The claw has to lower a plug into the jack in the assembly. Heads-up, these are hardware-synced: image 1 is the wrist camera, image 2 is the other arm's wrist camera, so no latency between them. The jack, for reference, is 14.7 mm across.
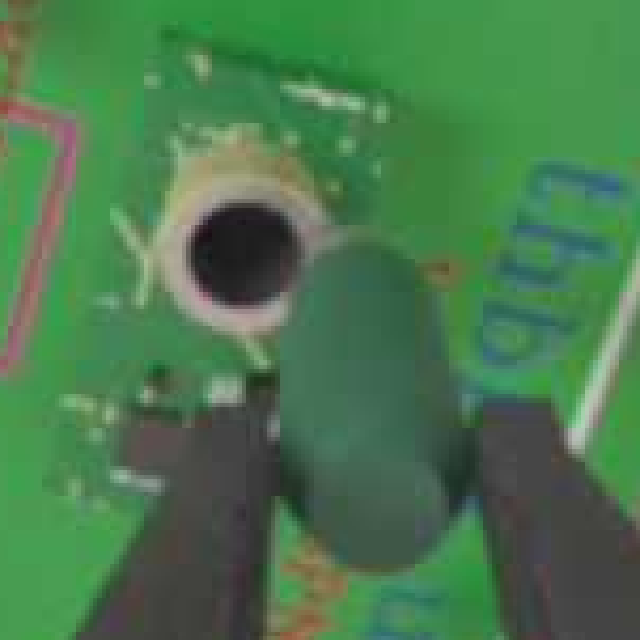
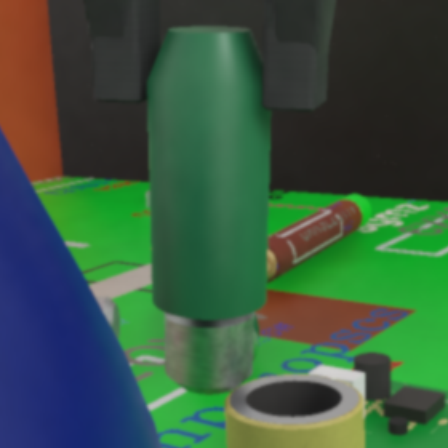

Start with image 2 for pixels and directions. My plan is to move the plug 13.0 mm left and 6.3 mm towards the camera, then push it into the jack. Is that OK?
Not yet. That move goes the wrong way. Swing the plug's tail end 3.3° left and 4.2° away from the camera, pivoting on its tip. Move the plug 13.0 mm right and 6.3 mm towards the camera. Then guide it straight in.
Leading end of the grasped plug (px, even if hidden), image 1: [359, 270]
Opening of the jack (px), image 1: [244, 255]
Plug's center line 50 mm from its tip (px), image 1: [375, 486]
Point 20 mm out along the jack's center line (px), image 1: [246, 329]
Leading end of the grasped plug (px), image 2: [209, 381]
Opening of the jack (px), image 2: [293, 398]
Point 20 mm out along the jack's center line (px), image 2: [289, 271]
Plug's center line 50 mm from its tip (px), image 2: [209, 57]
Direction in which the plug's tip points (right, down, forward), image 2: [0.00, 0.94, 0.35]
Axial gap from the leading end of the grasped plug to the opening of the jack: 0.9 mm
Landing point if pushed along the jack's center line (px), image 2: [209, 386]
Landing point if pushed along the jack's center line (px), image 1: [358, 268]
